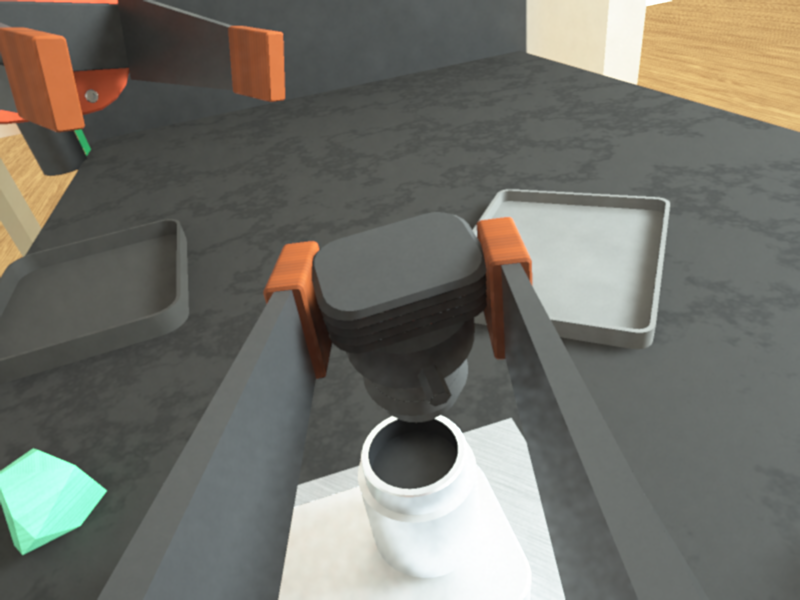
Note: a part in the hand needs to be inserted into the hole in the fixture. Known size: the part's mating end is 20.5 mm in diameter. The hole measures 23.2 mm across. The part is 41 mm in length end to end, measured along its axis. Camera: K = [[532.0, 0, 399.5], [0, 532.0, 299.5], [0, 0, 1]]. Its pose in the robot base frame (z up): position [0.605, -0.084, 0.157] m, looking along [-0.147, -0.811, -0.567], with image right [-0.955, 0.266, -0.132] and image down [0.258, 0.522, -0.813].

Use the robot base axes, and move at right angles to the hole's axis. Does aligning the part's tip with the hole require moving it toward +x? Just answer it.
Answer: Yes
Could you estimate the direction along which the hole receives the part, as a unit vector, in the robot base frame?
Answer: [0.00, 0.00, -1.00]
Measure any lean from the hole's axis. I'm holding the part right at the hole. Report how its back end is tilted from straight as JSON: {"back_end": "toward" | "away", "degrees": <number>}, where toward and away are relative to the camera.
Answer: {"back_end": "toward", "degrees": 13}
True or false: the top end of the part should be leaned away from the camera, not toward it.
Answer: True
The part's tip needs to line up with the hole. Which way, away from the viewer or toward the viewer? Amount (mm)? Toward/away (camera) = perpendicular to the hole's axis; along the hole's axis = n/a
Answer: Toward, 1 mm
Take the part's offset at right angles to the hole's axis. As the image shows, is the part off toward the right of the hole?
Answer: Yes
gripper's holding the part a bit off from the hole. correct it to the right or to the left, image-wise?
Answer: to the left
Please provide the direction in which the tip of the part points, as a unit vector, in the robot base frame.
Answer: [-0.05, -0.22, -0.98]
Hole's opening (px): [412, 449]
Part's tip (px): [417, 384]
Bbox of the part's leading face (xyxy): [376, 351, 459, 422]
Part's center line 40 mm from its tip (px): [396, 261]
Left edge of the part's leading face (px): [376, 392]
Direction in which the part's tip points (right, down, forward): [0.12, 0.67, 0.74]
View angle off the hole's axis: 40°
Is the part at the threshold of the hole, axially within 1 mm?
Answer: No
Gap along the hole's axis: 21 mm
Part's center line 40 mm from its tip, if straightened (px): [393, 233]
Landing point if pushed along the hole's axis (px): [426, 443]
